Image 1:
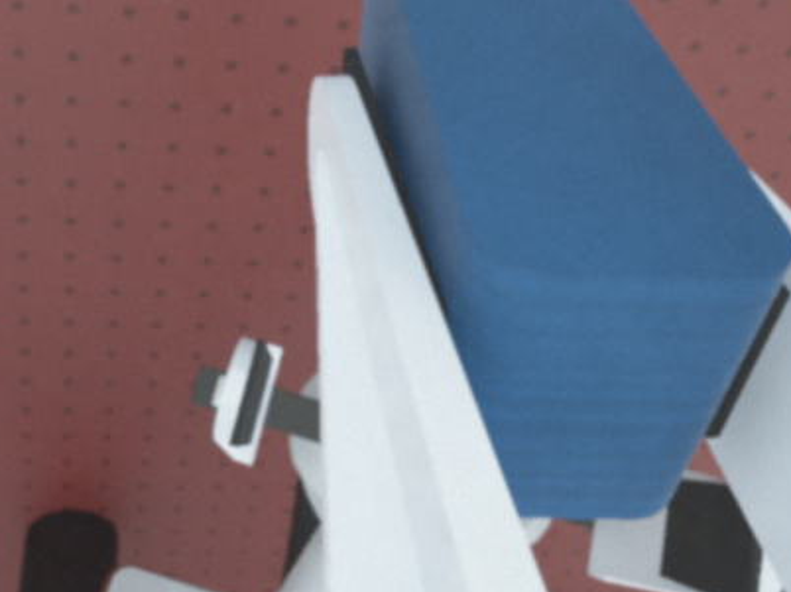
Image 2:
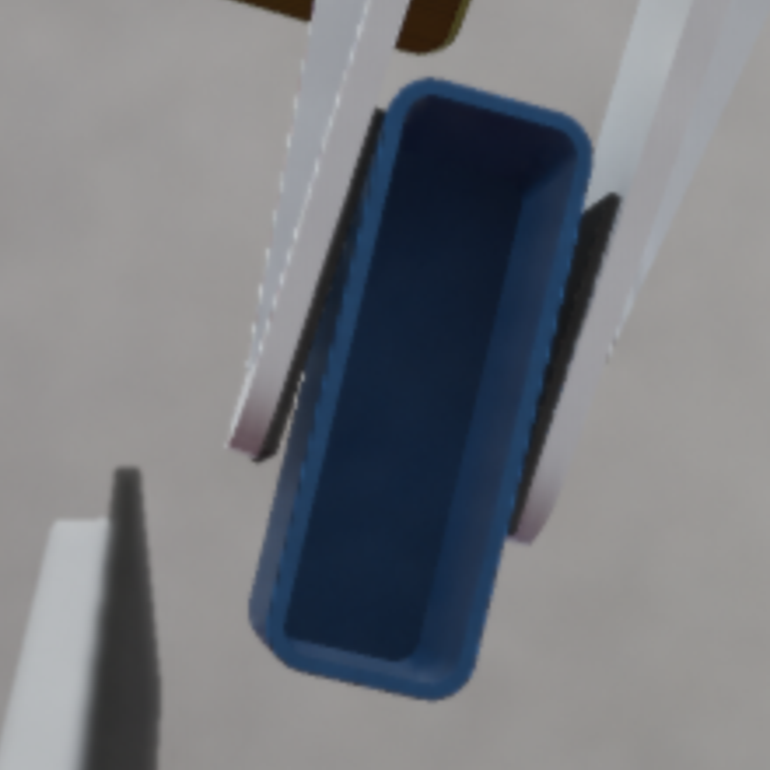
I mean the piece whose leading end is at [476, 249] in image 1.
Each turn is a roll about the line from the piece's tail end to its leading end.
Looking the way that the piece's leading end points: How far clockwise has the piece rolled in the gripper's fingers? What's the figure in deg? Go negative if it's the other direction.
4

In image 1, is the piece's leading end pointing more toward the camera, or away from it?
Away

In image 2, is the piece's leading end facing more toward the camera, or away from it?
Toward
